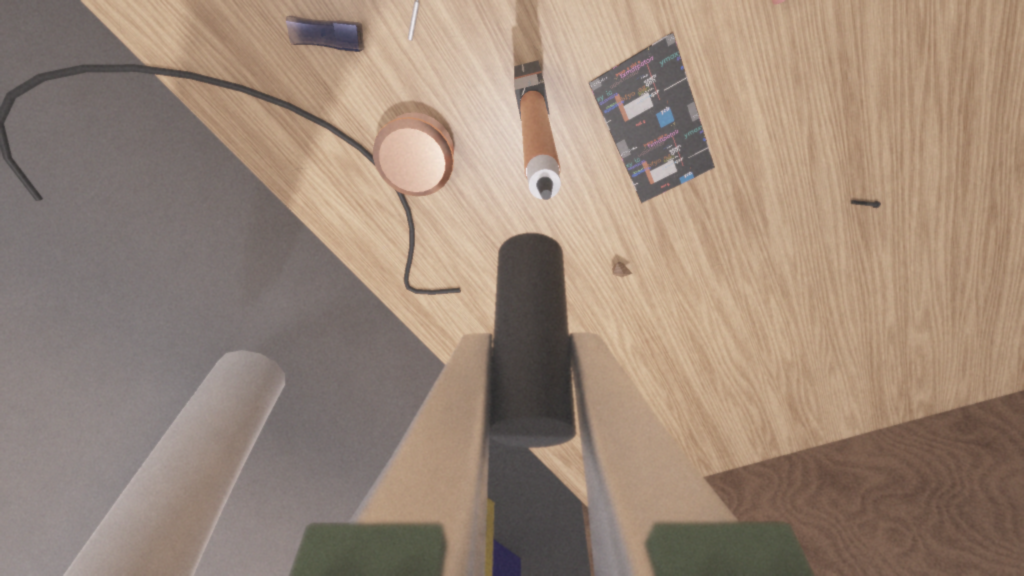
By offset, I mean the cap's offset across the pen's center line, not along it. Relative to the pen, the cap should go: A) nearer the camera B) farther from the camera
B
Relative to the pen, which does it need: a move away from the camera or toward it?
away
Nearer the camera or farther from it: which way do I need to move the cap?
Farther from it.
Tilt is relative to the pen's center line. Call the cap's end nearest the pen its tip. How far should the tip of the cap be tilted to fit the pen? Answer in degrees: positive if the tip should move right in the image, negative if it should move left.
-3°
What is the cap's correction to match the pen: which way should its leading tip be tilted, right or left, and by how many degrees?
Left, 3 degrees
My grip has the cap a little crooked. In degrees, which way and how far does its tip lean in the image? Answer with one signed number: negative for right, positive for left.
-3°
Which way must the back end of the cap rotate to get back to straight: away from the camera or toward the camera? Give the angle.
Toward the camera, 15°
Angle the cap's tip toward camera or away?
away
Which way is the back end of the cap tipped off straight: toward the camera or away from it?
The back end is tipped away from the camera.
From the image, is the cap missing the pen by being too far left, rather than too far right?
Yes
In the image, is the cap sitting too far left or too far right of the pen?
Left
